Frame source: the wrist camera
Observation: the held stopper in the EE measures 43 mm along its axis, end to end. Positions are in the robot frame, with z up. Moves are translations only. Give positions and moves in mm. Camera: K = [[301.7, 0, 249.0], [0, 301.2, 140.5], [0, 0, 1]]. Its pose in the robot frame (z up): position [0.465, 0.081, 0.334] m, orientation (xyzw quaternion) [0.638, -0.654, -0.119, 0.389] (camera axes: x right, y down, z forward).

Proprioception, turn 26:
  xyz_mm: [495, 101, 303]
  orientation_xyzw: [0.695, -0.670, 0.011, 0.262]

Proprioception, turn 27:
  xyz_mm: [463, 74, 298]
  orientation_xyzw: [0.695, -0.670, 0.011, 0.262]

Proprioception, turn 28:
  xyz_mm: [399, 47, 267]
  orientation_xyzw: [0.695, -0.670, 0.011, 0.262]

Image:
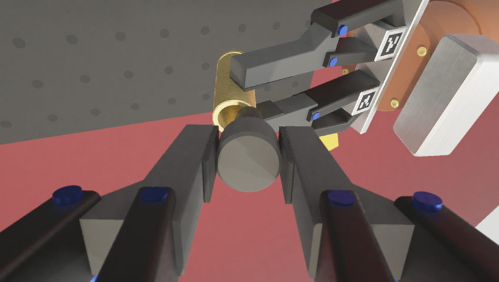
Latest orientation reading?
[0.695, -0.670, 0.011, 0.262]
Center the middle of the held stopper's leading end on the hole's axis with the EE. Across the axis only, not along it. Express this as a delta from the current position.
[-2, 6, -2]
